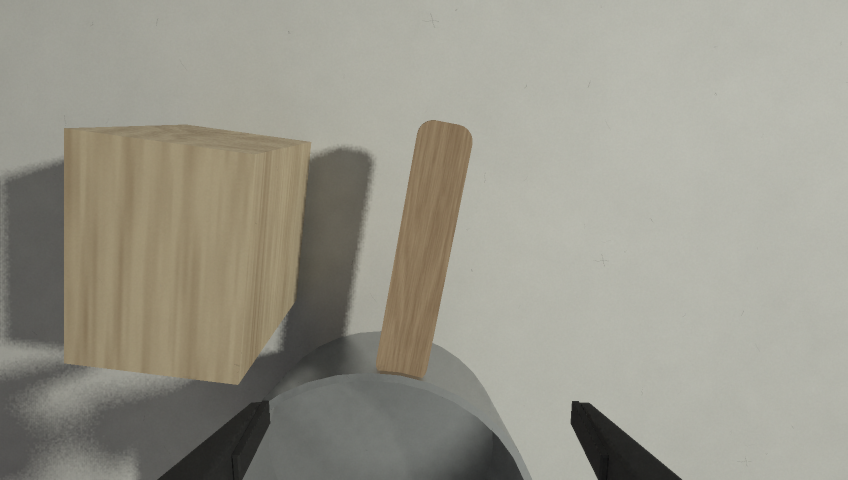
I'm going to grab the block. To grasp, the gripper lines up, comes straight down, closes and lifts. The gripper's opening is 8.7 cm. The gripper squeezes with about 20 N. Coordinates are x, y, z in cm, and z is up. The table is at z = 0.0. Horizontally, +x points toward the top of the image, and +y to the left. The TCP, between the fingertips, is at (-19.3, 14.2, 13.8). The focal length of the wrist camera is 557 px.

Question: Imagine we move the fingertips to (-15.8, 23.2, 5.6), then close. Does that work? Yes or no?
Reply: Yes
